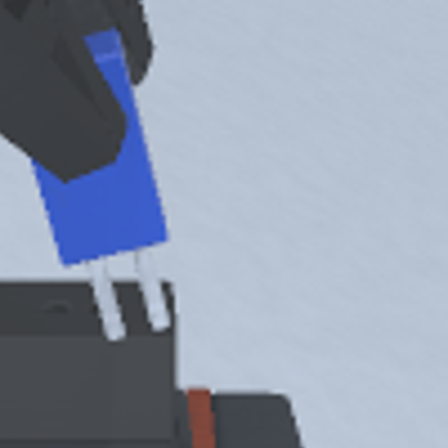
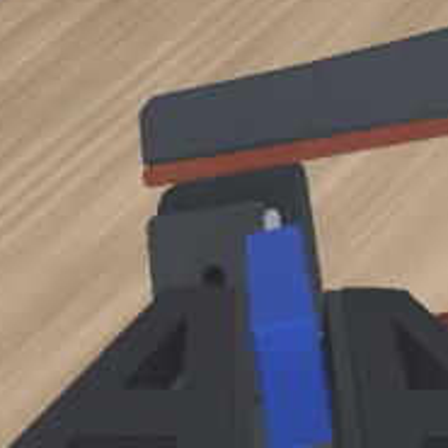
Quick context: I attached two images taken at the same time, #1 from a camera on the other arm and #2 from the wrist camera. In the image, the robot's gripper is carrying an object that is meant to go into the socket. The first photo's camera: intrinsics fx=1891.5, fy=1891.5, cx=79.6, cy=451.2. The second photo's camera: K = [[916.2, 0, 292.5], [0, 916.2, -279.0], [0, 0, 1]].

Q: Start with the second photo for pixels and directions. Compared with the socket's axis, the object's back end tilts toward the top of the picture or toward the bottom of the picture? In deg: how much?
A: 13° down
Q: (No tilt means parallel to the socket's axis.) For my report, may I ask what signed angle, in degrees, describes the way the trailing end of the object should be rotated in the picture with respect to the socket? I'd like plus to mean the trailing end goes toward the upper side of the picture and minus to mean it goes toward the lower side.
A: +13°
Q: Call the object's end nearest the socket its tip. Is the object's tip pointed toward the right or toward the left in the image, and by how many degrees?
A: Toward the left, 10°
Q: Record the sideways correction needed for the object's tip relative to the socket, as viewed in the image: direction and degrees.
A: Right, 10°
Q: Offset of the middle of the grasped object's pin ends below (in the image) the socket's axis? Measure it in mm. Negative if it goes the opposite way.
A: -5.4
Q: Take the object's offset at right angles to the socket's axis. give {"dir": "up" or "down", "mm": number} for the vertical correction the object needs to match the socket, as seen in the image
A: {"dir": "down", "mm": 5.4}
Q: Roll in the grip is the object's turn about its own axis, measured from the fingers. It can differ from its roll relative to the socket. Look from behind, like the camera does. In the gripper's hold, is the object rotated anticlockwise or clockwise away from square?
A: It's rotated anticlockwise by 13 degrees.
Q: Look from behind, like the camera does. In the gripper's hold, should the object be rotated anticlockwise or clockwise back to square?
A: It should be rotated clockwise by 13 degrees.
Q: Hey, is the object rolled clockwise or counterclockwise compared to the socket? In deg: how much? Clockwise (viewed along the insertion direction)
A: 1° counterclockwise
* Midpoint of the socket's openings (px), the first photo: (80, 307)
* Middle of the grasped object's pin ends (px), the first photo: (138, 329)
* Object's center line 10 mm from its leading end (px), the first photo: (107, 216)
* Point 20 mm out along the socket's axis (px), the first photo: (80, 58)
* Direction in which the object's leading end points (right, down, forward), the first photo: [0.24, 0.79, 0.56]
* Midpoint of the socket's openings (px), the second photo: (215, 300)
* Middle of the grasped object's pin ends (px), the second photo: (275, 236)
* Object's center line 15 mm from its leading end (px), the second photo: (285, 322)
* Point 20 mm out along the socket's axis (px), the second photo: (161, 372)
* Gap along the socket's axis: 0.8 mm
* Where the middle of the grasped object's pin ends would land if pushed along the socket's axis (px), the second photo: (276, 235)
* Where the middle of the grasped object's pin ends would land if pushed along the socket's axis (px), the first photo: (138, 339)
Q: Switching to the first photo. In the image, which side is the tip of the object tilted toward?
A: Right
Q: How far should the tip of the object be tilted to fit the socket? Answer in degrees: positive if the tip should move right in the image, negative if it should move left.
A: -14°
